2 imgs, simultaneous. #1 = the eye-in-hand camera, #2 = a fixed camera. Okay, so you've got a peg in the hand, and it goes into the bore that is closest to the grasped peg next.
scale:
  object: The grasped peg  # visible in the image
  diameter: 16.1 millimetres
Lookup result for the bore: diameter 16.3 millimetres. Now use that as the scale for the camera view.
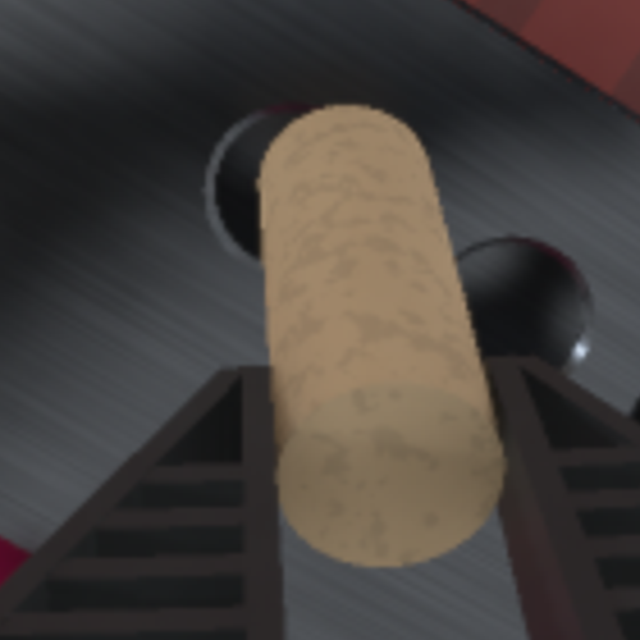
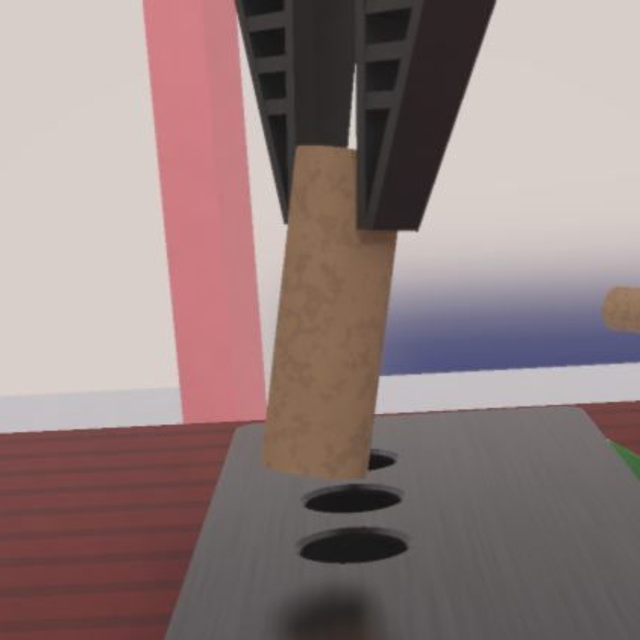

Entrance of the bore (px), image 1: (295, 192)
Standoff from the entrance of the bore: 11.5 mm
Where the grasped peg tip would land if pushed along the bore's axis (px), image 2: (318, 543)
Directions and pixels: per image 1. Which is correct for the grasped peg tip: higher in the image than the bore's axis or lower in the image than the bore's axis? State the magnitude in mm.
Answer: 3.6 mm higher
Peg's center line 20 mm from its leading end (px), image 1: (362, 291)
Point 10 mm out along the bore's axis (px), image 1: (299, 217)
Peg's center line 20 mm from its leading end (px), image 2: (329, 336)
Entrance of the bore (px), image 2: (353, 544)
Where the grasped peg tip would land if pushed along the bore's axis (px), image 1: (338, 157)
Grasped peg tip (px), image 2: (313, 470)
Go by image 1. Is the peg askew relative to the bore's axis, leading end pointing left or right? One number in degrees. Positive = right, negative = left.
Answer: -0.8
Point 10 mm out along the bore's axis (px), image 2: (349, 480)
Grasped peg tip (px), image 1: (345, 184)
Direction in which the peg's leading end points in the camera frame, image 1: [-0.03, -0.49, 0.87]
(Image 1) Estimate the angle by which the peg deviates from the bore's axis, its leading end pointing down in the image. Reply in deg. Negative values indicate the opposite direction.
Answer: -12.7
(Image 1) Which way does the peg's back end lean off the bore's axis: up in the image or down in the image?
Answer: Down
